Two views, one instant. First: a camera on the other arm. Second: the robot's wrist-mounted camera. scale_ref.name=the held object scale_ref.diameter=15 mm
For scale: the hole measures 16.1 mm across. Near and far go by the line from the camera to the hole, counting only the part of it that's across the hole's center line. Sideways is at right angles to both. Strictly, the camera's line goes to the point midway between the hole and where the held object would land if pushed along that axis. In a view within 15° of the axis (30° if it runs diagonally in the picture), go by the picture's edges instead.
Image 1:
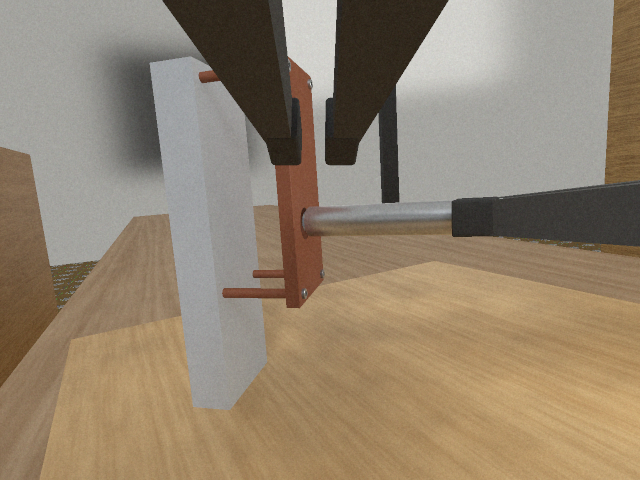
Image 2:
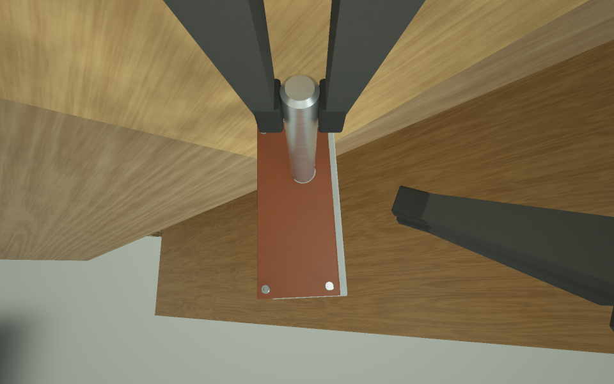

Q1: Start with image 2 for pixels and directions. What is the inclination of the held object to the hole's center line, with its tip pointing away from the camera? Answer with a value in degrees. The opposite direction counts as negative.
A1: 4
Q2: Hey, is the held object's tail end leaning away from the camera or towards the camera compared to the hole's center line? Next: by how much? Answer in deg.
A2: Towards, 4 degrees
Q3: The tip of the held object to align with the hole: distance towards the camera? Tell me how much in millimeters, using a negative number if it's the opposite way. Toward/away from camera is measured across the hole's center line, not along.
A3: -0.7
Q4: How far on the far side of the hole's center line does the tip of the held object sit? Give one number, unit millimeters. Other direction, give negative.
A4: -0.7
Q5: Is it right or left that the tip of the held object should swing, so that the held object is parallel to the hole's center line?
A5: Right
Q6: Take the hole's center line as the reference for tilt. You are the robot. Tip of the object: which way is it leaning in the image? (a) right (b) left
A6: b
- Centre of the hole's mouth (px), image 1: x=305, y=223
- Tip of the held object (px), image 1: x=306, y=221
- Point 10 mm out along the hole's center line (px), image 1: x=324, y=222
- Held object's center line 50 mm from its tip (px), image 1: x=406, y=218
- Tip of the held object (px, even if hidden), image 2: x=302, y=172
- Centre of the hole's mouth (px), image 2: x=303, y=171
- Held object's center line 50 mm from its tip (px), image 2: x=301, y=138
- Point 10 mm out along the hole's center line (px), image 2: x=300, y=166
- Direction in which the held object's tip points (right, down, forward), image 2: [0.00, 0.28, 0.96]
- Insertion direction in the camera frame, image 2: [0.16, 0.28, 0.95]
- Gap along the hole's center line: 1.0 mm
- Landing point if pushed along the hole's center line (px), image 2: x=303, y=173
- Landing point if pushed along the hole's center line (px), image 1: x=305, y=221
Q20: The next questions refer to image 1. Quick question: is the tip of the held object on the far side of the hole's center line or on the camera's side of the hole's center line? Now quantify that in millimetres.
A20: Far side, 0.1 mm
